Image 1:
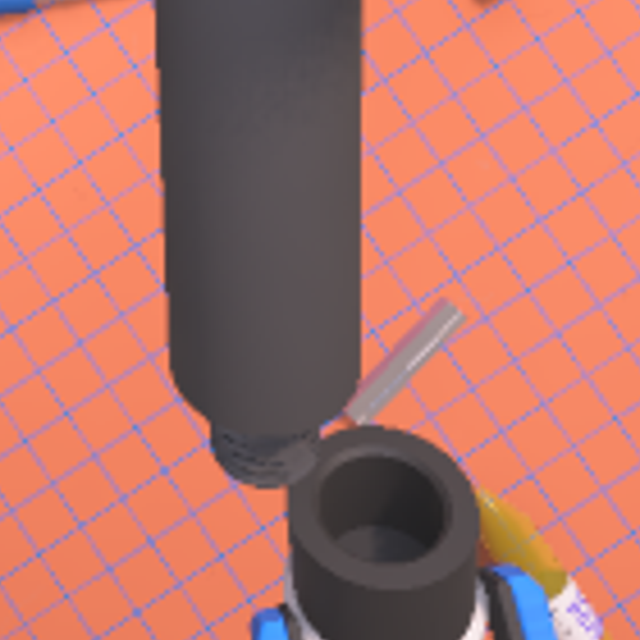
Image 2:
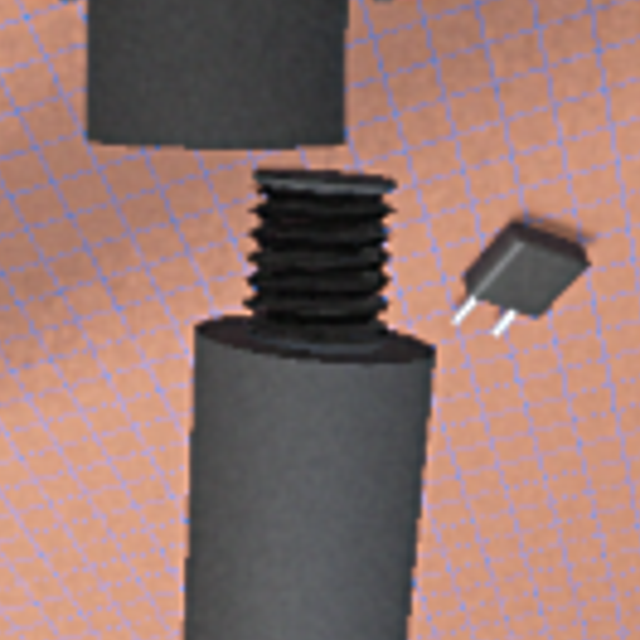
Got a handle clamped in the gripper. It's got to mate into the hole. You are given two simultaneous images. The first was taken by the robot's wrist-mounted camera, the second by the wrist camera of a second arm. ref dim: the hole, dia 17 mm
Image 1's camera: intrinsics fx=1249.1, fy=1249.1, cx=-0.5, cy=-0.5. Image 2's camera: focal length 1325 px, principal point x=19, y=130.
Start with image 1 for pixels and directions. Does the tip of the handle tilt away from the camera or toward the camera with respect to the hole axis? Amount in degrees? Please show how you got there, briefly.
If it were straight, the handle would be seen about 37° from end-on
It's seen about 38° from end-on
Its back end leans 38 - 37 = 1° away from the camera, so its tip points toward the camera
Final answer: toward, 1°
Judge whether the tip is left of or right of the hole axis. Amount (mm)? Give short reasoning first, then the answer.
Tip at x=264, y=445, hole at x=380, y=502
Gap along the axis ≈ 4.0 mm
Pushed straight in, it lands at x=266, y=462
Its miss has a component of 111.6 px left
Scale that way ≈ 7.22 px/mm
Offset = 111.6 / 7.22 = 15.5 mm
Final answer: left, 15.5 mm
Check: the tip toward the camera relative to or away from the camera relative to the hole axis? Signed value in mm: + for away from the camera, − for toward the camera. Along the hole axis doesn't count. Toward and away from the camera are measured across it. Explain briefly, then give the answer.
Image 1: tip at x=264, y=445, hole at x=380, y=502
Image 2: tip at x=324, y=173, hole at x=213, y=141
Let g be the gap along the axis, d the offset away from image 1's camera, and s the offset to the right in image 1
s ≈ -15.4 mm
In image 1 it looks 6.4 mm out along the axis: 0.58 g + 0.81 d + 0.06 s = 6.4
In image 2 it looks 3.3 mm out along the axis: 1.0 g - 0.05 d + 0.02 s = 3.3
Solving: g = 3.9 mm, d = 6.2 mm
Final answer: 6.2
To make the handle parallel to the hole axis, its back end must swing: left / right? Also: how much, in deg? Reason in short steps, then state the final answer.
Tip at x=264, y=445
50 mm back along its center line: x=259, y=179
If it were straight, that would be at x=239, y=184
The difference has a component of 20.3 px right
At about 8.24 px/mm, that's 20.3 / 8.24 = 2.5 mm
Its back end leans asin(2.5 / 50) = 3° that way, so its tip points left
Final answer: left, 3°
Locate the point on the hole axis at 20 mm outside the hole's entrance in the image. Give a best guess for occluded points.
x=378, y=407
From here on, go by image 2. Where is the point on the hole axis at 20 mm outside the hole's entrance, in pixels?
x=211, y=338
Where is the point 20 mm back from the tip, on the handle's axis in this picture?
x=311, y=356
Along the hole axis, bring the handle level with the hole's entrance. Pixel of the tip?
x=324, y=137
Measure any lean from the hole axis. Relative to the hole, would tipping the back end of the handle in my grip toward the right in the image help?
Yes
